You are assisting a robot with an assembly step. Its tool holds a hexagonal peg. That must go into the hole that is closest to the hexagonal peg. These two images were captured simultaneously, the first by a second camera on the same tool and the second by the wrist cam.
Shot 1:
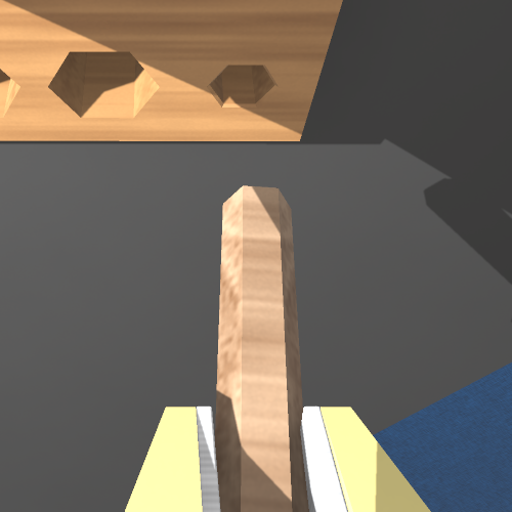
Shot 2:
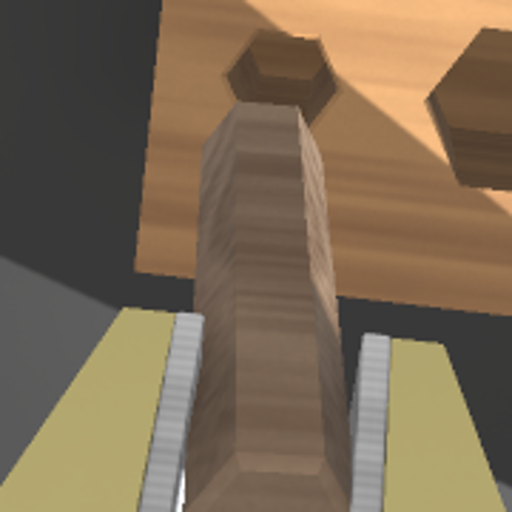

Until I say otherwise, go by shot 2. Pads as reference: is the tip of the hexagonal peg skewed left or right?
Left
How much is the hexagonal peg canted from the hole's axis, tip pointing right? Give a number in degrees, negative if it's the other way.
-6
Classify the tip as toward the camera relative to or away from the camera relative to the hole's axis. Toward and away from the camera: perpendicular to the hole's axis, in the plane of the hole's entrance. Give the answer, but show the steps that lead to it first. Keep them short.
Shot 2: tip at (261, 147), hole at (281, 84)
Shot 1: tip at (256, 202), hole at (242, 87)
Let g be the gap along the axis, d the offset away from shot 2's camera, and s the offset to the right in shot 2
s ≈ -0.9 mm
In shot 2 it looks 7.8 mm out along the axis: 0.26 g + 0.96 d + 0.01 s = 7.8
In shot 1 it looks 24.0 mm out along the axis: 0.74 g - 0.65 d - 0.17 s = 24.0
Solving: g = 31.8 mm, d = -0.5 mm
So: Toward
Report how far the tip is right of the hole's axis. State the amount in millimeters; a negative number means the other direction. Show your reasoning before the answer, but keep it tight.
Tip at (261, 147), hole at (281, 84)
Gap along the axis ≈ 31.6 mm
Pushed straight in, it lands at (276, 78)
Its miss has a component of 6.3 px left
Scale that way ≈ 7.31 px/mm
Offset = 6.3 / 7.31 = 0.9 mm
So: -0.9
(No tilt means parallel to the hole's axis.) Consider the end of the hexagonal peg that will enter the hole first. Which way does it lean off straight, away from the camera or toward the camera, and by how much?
Toward the camera, 8°
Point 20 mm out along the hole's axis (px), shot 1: (249, 155)
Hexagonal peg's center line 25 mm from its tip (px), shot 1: (258, 308)
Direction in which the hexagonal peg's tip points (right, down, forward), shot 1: [0.09, -0.75, 0.66]
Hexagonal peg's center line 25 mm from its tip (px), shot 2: (264, 253)
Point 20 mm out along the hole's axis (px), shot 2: (273, 125)
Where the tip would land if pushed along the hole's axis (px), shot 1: (245, 89)
